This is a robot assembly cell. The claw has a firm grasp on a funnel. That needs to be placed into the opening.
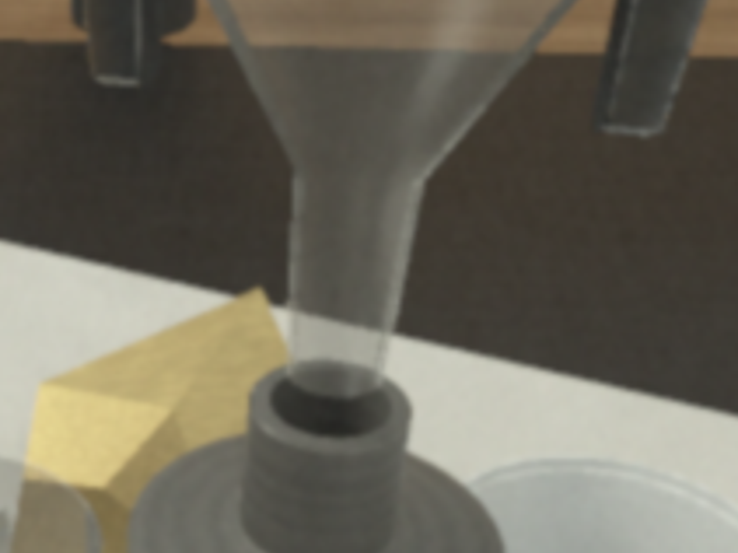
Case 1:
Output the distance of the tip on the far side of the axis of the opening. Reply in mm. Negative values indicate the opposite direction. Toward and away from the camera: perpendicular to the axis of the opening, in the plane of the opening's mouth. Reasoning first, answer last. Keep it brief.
Tip at (334, 373), opening at (330, 402)
Gap along the axis ≈ 9.1 mm
Pushed straight in, it lands at (327, 432)
Its miss has a component of 30.3 px closer to the camera
Scale that way ≈ 4.53 px/mm
Offset = 30.3 / 4.53 = 6.7 mm
Answer: -6.7
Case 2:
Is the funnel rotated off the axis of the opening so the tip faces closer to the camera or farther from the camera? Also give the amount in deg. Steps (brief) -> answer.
If it were straight, the funnel would be seen about 56° from end-on
It's seen about 61° from end-on
Its upper end leans 61 - 56 = 5° farther from the camera, so its tip points closer to the camera
Answer: Closer, 5°
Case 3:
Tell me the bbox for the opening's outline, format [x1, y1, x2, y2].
[268, 368, 392, 438]
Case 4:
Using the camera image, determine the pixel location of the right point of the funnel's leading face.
(382, 378)
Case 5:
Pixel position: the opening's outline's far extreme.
(334, 368)
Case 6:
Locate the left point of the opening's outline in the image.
(269, 395)
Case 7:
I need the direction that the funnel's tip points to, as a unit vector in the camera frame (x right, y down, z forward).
[0.00, 0.85, 0.53]
